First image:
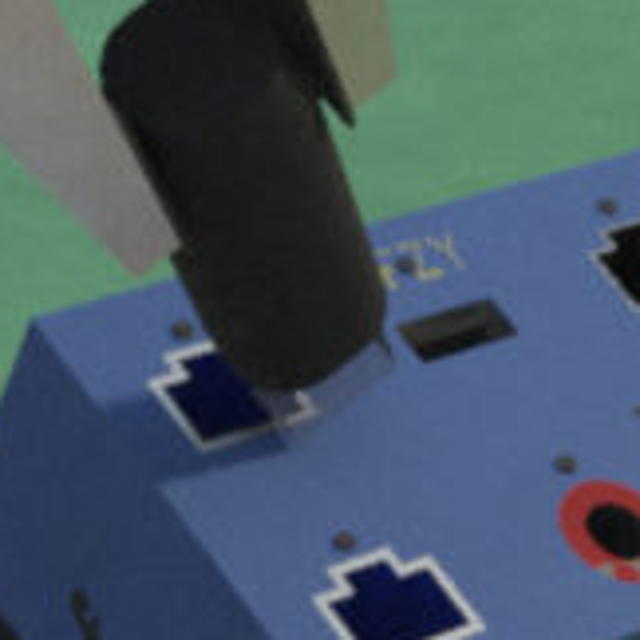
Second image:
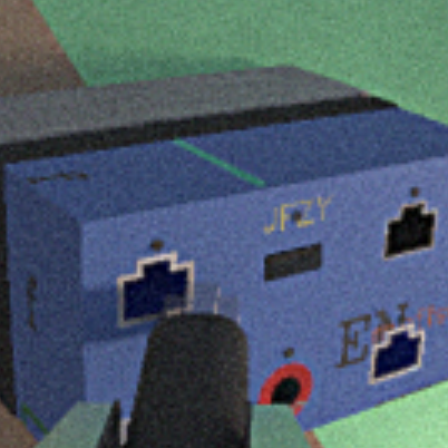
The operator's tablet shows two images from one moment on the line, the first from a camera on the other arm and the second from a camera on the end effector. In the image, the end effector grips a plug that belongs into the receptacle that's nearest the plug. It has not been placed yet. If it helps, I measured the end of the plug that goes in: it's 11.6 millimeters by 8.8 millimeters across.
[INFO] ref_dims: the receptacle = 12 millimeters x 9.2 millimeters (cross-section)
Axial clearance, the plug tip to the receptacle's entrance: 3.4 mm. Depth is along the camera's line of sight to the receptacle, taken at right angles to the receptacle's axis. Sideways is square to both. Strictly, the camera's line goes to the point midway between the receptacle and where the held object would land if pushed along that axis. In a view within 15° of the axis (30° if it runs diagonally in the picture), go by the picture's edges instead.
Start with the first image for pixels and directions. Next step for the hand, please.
Swing the plug's back end 20 degrees right and 29 degrees away from the camera, pivoting on its tip. Roll it 2 degrees clockwise, as seen from its back end. Shift the plug 7.0 mm left and 3.5 mm toward the camera. Then guide it straight in.
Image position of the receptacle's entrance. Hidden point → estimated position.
(234, 398)
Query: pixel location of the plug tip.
(326, 383)
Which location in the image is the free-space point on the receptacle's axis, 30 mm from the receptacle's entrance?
(342, 159)
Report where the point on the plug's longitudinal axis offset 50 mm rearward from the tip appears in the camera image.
(209, 104)
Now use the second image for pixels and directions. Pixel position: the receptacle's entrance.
(156, 294)
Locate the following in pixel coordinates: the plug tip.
(203, 313)
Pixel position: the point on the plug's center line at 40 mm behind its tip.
(187, 444)
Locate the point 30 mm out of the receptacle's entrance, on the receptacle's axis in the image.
(262, 374)
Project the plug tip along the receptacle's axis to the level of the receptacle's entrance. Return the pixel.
(192, 305)
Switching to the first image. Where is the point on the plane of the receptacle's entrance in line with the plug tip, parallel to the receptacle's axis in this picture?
(314, 408)
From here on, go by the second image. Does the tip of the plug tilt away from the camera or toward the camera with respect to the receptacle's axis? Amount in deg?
Away, 28 degrees
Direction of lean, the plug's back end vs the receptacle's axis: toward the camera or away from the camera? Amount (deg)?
Toward, 28 degrees
